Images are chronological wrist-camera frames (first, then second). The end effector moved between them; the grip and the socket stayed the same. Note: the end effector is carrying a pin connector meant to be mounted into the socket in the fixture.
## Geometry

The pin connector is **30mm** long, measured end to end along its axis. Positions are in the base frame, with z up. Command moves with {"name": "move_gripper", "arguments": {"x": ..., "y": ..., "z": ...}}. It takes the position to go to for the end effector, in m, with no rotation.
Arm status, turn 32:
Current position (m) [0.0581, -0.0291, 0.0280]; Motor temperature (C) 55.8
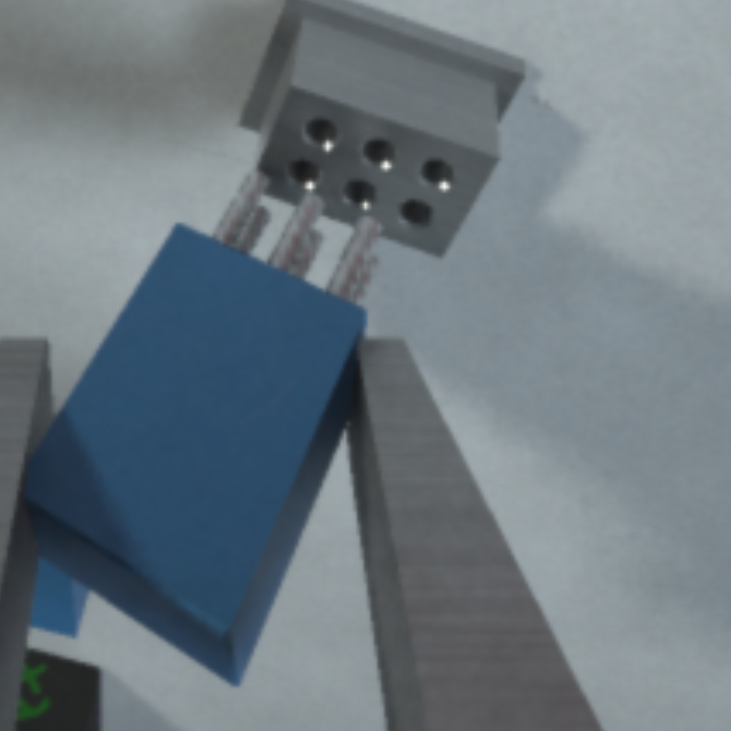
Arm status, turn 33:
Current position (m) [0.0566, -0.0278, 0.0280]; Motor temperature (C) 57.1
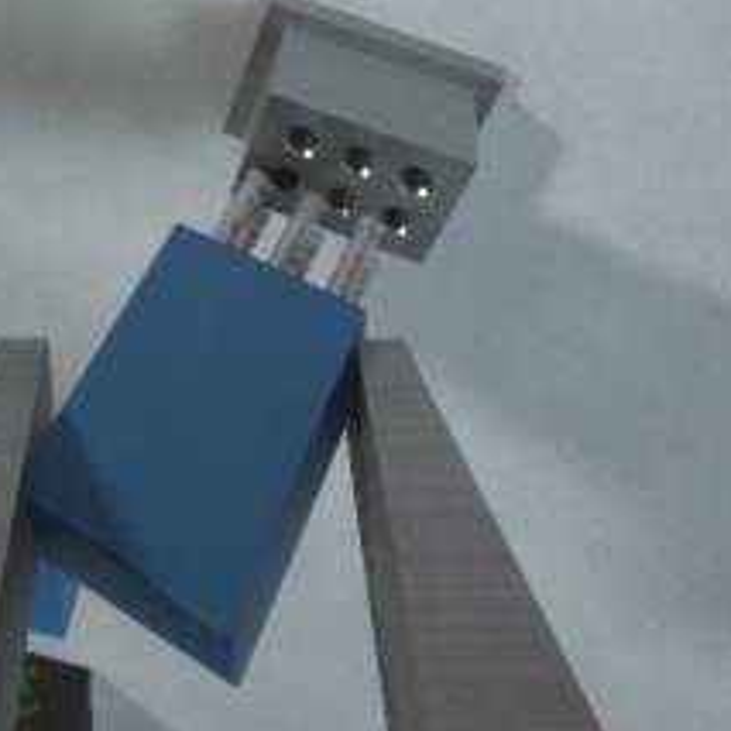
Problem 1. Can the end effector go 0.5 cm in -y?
{"name": "move_gripper", "arguments": {"x": 0.0566, "y": -0.0328, "z": 0.0280}}

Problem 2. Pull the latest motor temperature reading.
57.1 C
